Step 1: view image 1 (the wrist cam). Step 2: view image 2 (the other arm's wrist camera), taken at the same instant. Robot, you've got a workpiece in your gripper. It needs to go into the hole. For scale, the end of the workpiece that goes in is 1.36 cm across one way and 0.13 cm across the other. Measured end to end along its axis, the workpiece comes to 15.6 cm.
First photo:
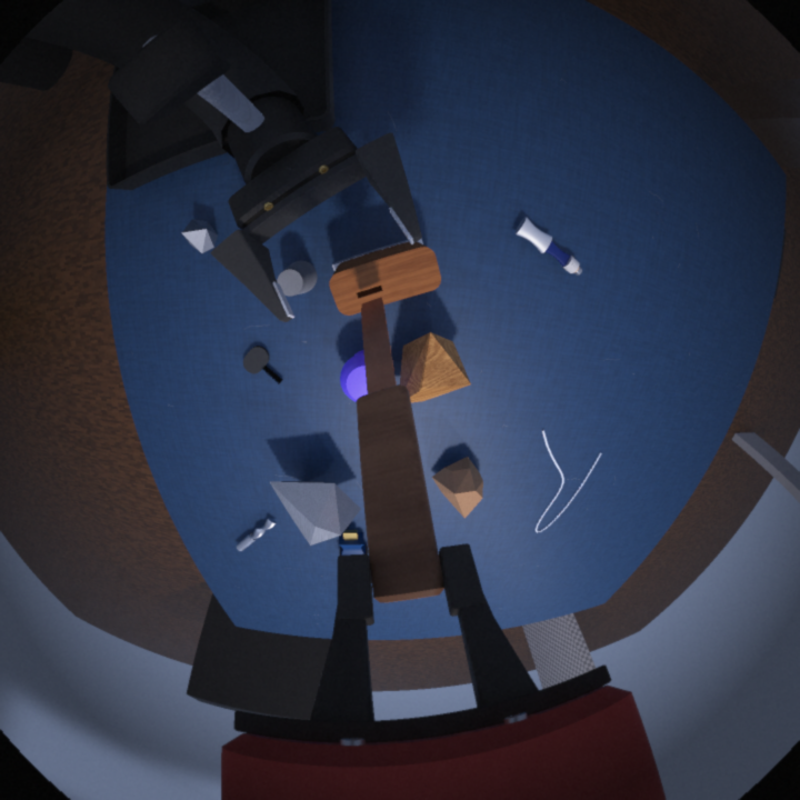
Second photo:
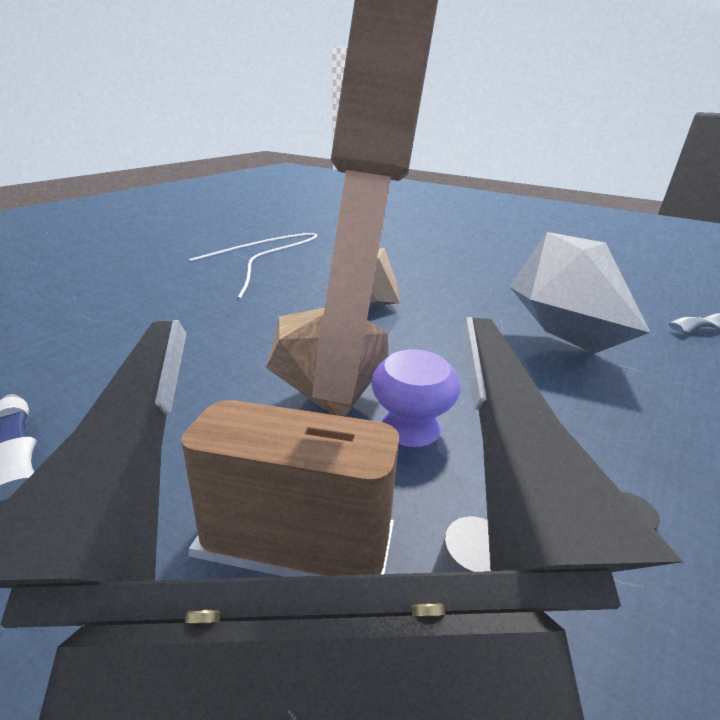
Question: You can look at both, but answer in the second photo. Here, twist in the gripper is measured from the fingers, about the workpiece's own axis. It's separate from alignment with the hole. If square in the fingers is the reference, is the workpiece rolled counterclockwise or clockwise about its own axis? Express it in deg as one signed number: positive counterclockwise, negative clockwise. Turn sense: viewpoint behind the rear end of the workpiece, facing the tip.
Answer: 19
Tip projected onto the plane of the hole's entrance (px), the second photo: (331, 428)
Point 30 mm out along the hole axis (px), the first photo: (370, 304)
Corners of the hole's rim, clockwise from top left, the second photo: (307, 427), (354, 434), (352, 441), (304, 433)
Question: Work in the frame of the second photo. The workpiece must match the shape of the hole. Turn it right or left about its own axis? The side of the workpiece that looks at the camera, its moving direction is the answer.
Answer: Left
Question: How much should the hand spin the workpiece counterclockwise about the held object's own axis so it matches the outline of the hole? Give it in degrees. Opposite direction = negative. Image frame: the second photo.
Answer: -4
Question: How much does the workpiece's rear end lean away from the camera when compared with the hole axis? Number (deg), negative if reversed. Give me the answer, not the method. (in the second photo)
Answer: 19
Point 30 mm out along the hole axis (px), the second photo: (330, 351)
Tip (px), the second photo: (331, 400)
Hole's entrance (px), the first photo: (369, 291)
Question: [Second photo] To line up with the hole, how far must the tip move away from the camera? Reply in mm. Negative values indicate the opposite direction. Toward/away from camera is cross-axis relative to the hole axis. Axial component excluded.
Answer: -3.1
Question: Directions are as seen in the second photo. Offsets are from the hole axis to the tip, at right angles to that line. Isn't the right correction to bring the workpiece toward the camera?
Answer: Yes
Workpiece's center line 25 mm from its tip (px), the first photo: (374, 327)
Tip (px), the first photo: (371, 300)
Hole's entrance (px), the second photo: (329, 434)
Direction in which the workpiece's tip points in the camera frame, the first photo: [-0.14, -0.79, 0.60]
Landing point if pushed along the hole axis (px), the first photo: (371, 296)
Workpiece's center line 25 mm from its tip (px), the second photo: (344, 323)
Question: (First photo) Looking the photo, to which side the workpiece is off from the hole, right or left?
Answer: Right
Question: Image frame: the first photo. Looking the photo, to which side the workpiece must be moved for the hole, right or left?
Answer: Left
